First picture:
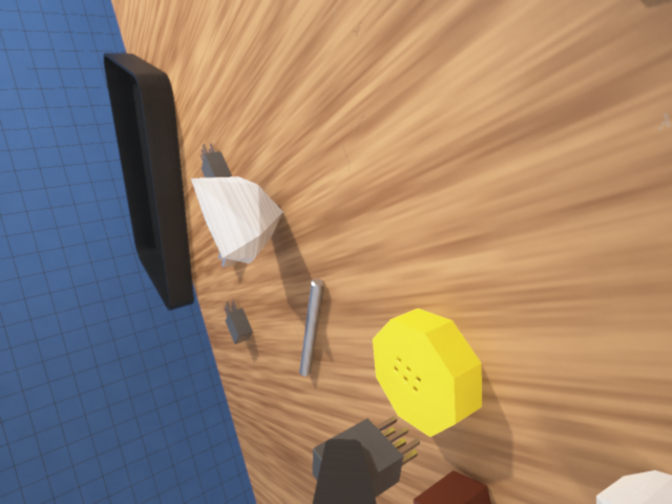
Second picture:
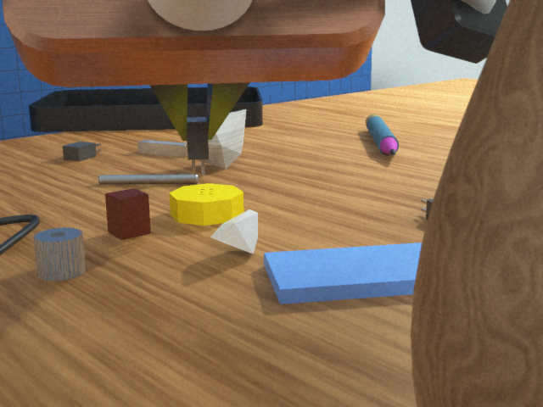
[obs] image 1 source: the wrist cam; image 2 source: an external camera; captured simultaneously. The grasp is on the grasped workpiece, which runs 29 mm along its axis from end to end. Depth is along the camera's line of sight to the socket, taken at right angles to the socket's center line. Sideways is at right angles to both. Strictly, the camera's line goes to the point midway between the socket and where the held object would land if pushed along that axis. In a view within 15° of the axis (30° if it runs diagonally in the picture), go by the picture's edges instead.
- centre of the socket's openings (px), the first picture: (406, 374)
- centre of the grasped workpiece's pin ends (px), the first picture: (405, 435)
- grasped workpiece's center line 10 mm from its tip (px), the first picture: (381, 450)
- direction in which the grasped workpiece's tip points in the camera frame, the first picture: [0.82, -0.24, 0.53]
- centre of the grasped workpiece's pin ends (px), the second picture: (198, 172)
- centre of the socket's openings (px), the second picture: (206, 191)
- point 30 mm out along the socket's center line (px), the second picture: (204, 140)
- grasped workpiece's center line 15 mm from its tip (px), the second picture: (197, 145)
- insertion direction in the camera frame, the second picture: [0.01, 0.96, 0.27]
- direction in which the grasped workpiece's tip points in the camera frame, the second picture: [0.01, 0.96, 0.27]
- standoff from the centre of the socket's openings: 15.5 mm
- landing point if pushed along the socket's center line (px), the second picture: (199, 199)
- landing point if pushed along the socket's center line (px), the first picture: (439, 414)
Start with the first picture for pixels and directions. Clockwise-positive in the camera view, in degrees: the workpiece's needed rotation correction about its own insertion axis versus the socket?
7.5°
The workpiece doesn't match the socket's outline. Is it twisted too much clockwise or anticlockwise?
anticlockwise
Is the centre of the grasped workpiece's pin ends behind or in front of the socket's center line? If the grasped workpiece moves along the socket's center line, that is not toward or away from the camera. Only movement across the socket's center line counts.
in front
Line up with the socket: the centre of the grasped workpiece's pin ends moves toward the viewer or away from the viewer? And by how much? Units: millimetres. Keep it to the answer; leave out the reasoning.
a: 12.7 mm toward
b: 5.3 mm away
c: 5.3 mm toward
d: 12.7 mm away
b
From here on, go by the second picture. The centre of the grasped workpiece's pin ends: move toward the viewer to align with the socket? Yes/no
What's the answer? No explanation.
no
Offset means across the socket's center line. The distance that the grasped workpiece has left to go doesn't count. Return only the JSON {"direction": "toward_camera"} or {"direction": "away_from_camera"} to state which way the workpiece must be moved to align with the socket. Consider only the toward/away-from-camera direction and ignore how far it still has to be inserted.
{"direction": "away_from_camera"}
